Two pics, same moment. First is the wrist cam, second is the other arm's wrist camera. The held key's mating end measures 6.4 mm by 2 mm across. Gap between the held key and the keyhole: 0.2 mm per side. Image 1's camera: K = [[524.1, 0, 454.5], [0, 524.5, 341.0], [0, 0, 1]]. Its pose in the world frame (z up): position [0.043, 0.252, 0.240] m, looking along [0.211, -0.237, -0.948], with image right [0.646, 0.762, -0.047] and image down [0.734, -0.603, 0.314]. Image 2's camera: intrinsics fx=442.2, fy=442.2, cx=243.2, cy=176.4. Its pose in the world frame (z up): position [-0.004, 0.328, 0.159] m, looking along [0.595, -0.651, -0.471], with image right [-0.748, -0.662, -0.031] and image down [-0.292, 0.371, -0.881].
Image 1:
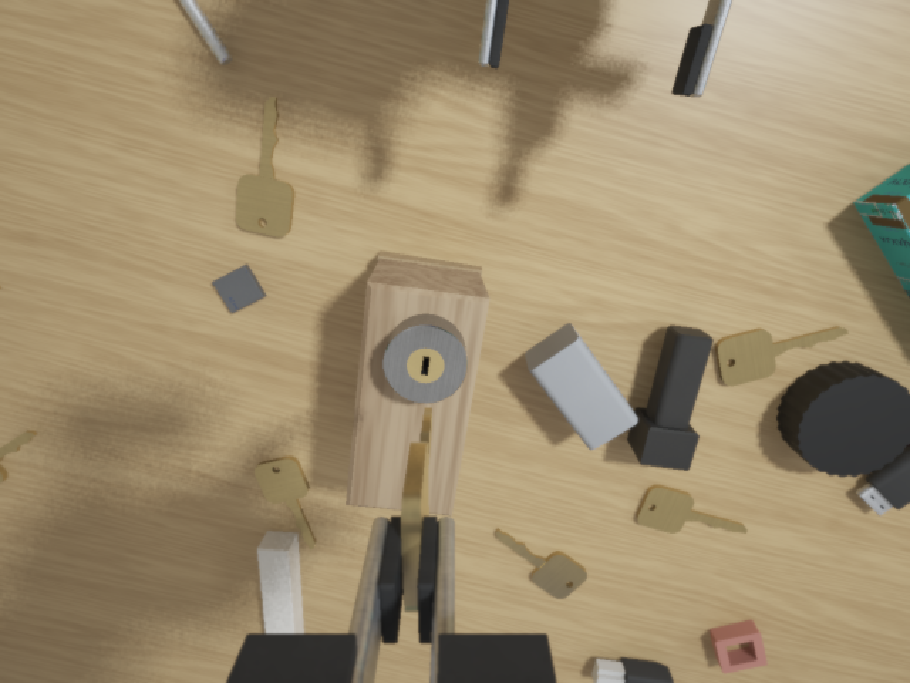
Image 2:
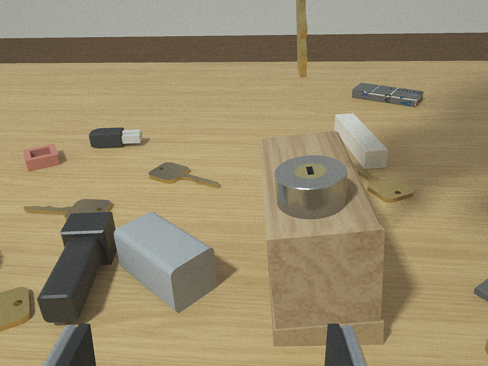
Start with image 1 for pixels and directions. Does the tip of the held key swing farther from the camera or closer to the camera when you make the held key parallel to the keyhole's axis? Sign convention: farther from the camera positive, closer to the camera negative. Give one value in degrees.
+1
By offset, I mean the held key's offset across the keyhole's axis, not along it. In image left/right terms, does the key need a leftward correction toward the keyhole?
Yes
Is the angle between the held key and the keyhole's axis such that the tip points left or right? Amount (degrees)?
Right, 2 degrees
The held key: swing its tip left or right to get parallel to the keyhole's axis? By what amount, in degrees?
Left, 2 degrees
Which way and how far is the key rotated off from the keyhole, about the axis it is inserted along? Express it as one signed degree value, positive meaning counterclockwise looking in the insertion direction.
+9°
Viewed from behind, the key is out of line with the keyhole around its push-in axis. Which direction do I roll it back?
Clockwise
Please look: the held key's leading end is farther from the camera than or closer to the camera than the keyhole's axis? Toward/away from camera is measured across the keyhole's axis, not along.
Closer
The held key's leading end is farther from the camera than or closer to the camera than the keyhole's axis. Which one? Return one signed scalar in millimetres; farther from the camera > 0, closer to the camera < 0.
-2.4
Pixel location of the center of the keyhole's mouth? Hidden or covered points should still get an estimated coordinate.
(425, 365)
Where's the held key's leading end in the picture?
(428, 411)
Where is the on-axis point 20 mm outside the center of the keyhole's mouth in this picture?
(424, 391)
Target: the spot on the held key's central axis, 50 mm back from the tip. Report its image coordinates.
(414, 546)
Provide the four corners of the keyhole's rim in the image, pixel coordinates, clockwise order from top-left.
(423, 355), (430, 356), (427, 375), (420, 374)
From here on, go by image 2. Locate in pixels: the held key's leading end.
(303, 76)
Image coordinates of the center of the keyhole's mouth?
(310, 170)
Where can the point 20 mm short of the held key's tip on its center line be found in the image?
(301, 15)
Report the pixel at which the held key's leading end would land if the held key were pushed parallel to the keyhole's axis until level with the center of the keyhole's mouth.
(308, 173)
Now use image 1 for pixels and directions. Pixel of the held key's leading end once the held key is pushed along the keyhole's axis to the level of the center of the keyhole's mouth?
(429, 359)
